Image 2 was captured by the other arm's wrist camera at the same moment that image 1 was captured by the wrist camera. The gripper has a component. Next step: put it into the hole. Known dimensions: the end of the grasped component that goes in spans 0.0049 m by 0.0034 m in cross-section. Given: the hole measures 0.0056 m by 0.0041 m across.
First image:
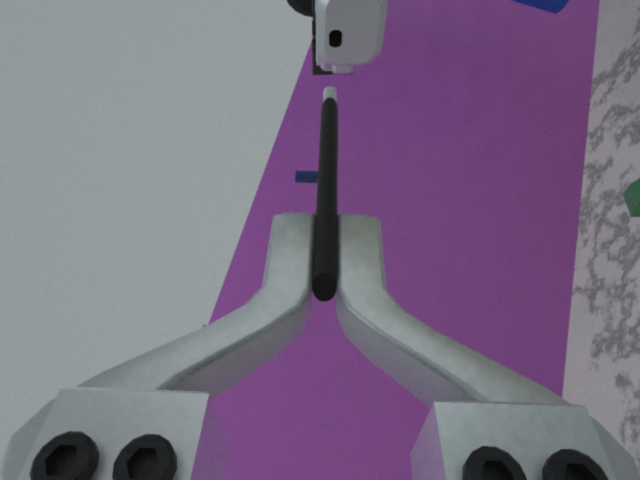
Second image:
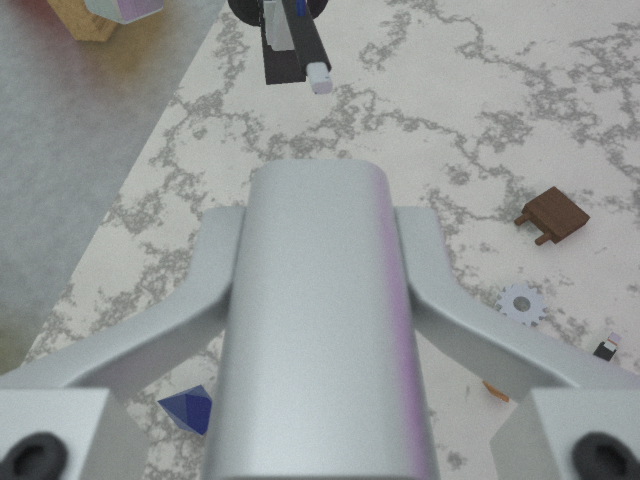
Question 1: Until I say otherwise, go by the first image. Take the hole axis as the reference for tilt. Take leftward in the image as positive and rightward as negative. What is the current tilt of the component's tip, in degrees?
-2°

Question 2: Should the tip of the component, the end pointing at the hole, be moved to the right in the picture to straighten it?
No

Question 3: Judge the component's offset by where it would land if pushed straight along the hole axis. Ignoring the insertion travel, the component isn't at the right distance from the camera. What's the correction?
Move it farther from the camera.

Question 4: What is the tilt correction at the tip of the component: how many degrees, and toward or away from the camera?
10° toward the camera

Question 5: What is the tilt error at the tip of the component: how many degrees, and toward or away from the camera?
10° away from the camera
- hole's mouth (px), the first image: (335, 38)
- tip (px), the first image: (330, 94)
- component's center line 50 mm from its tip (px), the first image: (326, 222)
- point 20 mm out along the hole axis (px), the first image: (338, 78)
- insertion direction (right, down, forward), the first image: [-0.03, -0.82, 0.57]
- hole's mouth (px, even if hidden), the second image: (331, 176)
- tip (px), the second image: (322, 88)
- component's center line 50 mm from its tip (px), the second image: (294, 3)
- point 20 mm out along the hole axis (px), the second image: (330, 121)
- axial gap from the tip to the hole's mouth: 30 mm
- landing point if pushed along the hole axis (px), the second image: (323, 163)
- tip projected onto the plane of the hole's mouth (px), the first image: (326, 33)
